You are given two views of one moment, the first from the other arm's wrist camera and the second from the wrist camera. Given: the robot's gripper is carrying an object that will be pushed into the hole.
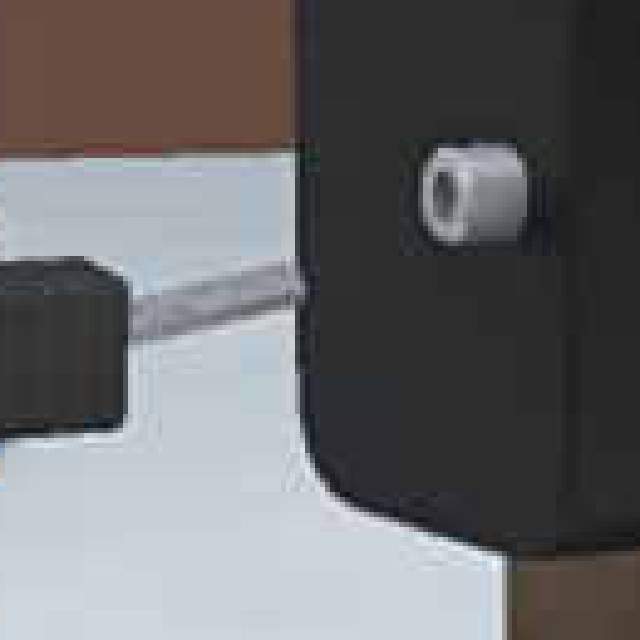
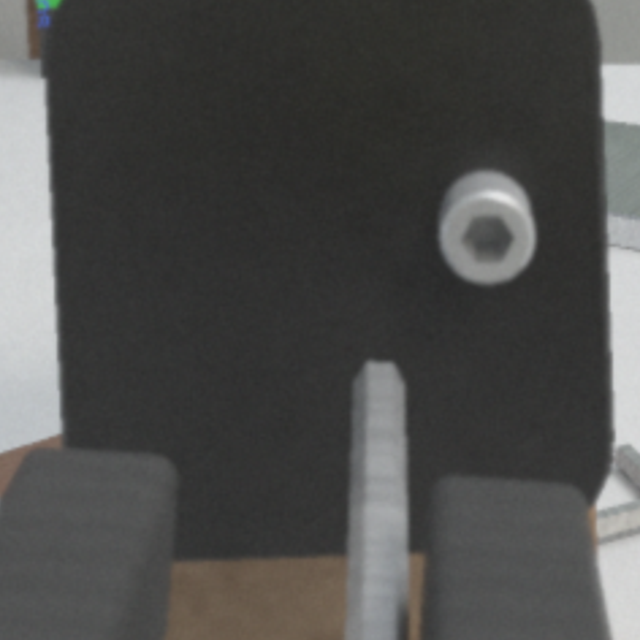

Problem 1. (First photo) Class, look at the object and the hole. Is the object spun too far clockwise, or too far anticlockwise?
clockwise

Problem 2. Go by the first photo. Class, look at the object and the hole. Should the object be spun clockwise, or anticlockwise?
anticlockwise

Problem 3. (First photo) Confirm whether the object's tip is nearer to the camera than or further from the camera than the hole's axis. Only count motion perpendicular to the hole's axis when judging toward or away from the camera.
Further

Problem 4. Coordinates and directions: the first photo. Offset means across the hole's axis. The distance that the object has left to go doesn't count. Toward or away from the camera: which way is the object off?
Away from the camera

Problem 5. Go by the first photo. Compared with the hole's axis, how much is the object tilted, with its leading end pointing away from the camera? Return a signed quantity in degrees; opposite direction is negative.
+1
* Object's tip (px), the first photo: (295, 282)
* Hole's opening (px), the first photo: (443, 195)
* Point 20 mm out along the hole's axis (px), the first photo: (223, 206)
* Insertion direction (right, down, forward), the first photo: [0.85, -0.07, 0.53]
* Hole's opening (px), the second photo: (487, 239)
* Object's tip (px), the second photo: (378, 380)
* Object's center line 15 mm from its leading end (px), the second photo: (378, 514)
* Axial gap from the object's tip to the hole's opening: 9 mm
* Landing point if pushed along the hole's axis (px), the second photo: (383, 331)
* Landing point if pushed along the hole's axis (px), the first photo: (391, 277)

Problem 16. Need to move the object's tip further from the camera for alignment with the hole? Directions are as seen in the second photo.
No

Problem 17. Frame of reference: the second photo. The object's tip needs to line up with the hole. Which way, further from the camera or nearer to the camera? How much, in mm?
8 mm nearer

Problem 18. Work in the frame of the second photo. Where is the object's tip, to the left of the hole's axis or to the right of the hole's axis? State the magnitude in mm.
9 mm left

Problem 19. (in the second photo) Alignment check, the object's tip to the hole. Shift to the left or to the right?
Right
